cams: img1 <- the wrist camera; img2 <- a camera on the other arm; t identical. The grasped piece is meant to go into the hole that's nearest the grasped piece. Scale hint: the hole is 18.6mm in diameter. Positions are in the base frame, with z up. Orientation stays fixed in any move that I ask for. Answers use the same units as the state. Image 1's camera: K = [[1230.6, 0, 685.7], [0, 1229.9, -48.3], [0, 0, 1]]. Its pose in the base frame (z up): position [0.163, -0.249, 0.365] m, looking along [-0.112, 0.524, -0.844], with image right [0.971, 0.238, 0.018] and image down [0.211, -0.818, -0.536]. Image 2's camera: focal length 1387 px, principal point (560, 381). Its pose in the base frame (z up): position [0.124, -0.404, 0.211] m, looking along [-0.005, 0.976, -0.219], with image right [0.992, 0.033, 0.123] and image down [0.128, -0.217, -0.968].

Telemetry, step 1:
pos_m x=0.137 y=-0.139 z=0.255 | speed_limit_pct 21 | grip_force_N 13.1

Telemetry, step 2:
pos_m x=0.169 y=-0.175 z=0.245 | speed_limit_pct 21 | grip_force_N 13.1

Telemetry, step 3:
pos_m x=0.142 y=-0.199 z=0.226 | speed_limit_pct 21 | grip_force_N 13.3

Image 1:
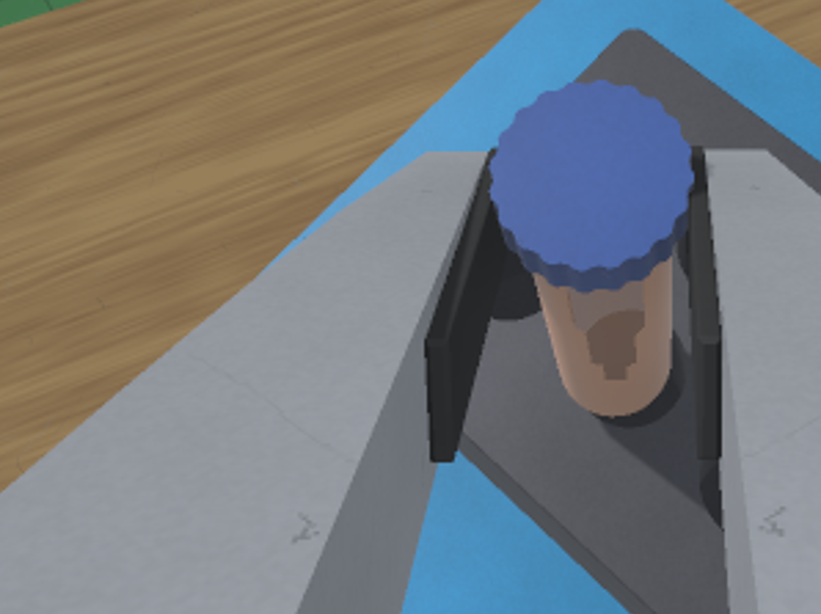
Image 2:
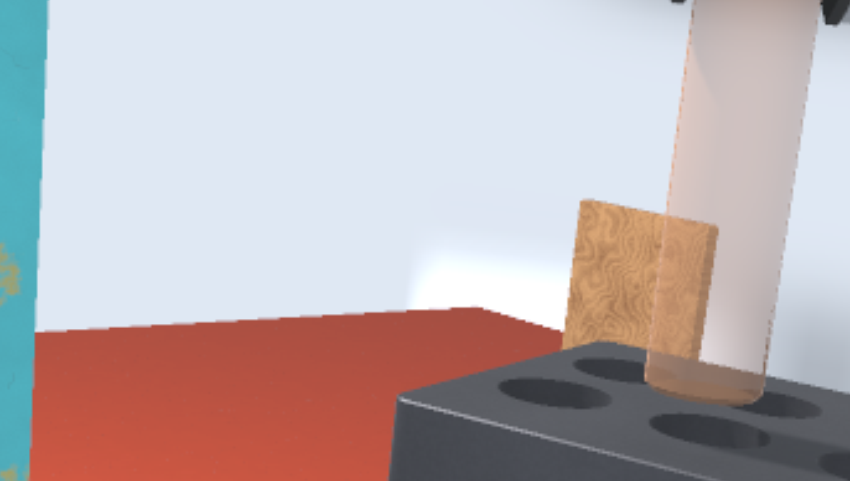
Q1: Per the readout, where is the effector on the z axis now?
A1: 0.226 m
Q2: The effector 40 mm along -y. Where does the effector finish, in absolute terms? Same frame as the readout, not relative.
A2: x=0.142 y=-0.239 z=0.226
